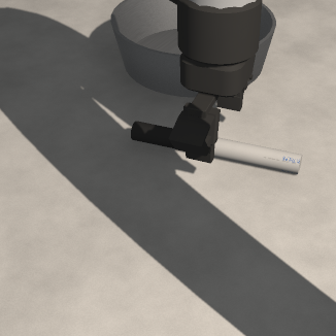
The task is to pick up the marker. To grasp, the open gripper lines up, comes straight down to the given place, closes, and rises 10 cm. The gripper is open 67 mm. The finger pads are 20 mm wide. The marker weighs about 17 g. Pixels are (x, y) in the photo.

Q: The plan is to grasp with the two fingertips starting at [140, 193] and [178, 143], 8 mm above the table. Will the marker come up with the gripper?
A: No.
